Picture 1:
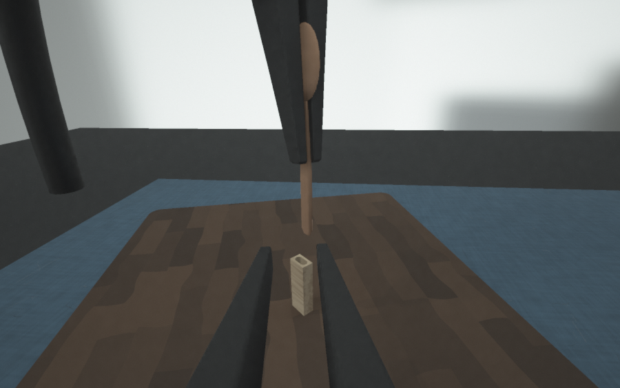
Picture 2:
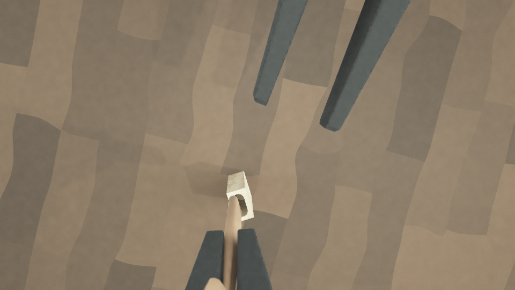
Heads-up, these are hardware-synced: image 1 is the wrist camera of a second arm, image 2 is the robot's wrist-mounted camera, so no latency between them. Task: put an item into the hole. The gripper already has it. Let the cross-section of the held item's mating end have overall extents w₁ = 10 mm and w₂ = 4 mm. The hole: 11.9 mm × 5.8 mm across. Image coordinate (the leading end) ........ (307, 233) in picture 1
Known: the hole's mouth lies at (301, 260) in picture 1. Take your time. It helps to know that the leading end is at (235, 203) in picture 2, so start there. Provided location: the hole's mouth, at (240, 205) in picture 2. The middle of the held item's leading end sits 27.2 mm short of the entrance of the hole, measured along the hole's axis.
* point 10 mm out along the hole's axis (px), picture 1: (300, 249)
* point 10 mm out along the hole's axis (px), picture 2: (240, 210)
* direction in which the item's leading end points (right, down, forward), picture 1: [0.01, 0.94, 0.35]
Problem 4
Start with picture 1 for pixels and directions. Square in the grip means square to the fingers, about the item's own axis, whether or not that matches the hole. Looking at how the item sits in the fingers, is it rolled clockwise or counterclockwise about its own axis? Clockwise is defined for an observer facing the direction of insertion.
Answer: counterclockwise
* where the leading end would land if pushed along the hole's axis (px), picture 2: (235, 190)
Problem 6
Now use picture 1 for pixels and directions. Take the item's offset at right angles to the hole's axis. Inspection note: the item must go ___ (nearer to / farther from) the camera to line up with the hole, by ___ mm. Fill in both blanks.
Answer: Farther from, 6 mm
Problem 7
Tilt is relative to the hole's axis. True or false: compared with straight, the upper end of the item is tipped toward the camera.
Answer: False
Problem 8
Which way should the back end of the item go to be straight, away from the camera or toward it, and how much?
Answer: Toward the camera, 2 degrees.
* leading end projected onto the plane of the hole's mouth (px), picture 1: (307, 265)
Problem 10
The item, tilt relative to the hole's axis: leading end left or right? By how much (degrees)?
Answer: 0°
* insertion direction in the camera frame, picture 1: [0.01, 0.92, 0.38]
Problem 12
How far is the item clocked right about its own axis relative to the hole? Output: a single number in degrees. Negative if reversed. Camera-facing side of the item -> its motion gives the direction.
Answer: -1
